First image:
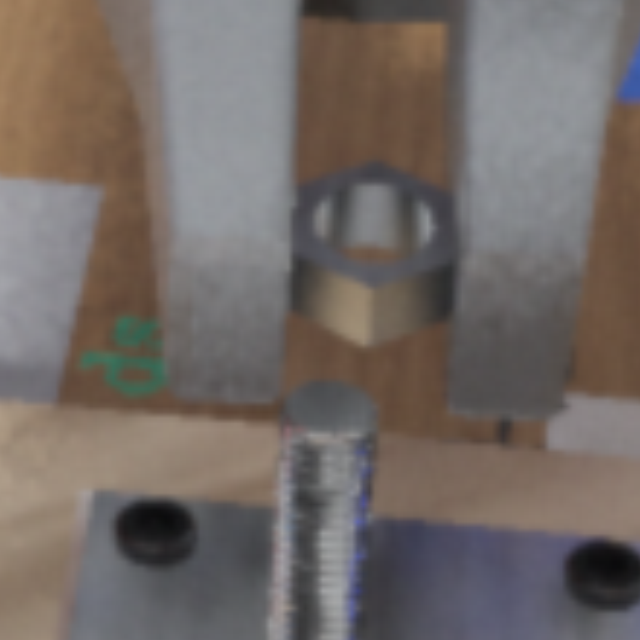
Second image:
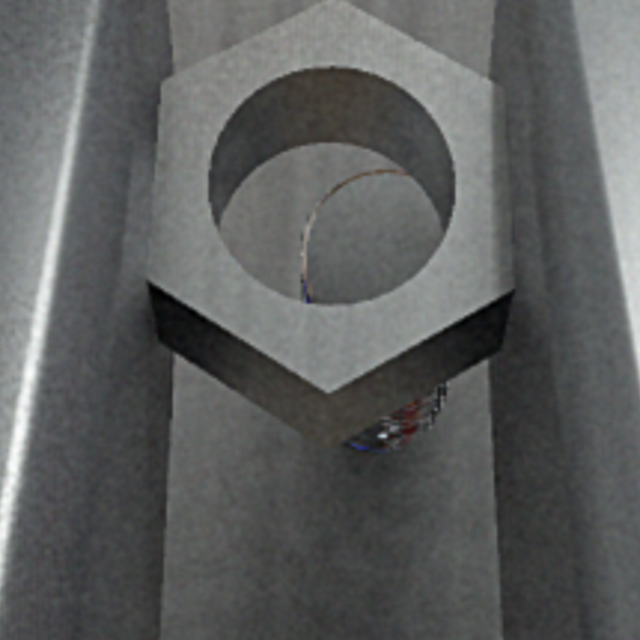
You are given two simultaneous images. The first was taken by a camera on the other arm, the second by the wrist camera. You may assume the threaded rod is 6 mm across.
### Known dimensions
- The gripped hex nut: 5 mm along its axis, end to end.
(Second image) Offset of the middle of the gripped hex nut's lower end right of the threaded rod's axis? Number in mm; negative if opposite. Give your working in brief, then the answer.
Bottom at (330, 252), threaded rod at (388, 255)
Gap along the axis ≈ 8.1 mm
Pushed straight on, it lands at (330, 315)
Its miss has a component of 58.6 px left
Scale that way ≈ 30.45 px/mm
Offset = 58.6 / 30.45 = 1.9 mm
So: -1.9

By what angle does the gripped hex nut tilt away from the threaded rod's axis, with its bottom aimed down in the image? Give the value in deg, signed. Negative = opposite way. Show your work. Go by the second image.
Bottom at (330, 252)
10 mm back along its center line: (333, 101)
If it were straight, that would be at (330, 150)
The difference has a component of 50.0 px up in the image
At about 39.87 px/mm, that's 50.0 / 39.87 = 1.3 mm
Its tail end leans asin(1.3 / 10) = 7° that way, so its bottom points down in the image
So: 7

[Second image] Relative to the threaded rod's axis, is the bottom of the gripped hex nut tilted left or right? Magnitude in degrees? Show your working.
Bottom at (330, 252)
10 mm back along its center line: (333, 101)
If it were straight, that would be at (330, 150)
The difference has a component of 3.2 px right
At about 40.18 px/mm, that's 3.2 / 40.18 = 0.1 mm
Its tail end leans asin(0.1 / 10) = 1° that way, so its bottom points left
So: Left, 1°

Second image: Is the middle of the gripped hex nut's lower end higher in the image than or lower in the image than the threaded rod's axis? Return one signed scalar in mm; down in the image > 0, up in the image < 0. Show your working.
Bottom at (330, 252), threaded rod at (388, 255)
Gap along the axis ≈ 8.1 mm
Pushed straight on, it lands at (330, 315)
Its miss has a component of 59.5 px down in the image
Scale that way ≈ 31.58 px/mm
Offset = 59.5 / 31.58 = 1.9 mm
So: 1.9
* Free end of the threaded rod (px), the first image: (329, 408)
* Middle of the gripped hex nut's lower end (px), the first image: (369, 284)
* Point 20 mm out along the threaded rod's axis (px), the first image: (347, 139)
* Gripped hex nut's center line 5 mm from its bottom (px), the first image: (373, 224)
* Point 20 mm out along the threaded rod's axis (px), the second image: (408, 49)
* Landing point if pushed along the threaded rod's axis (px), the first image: (361, 390)
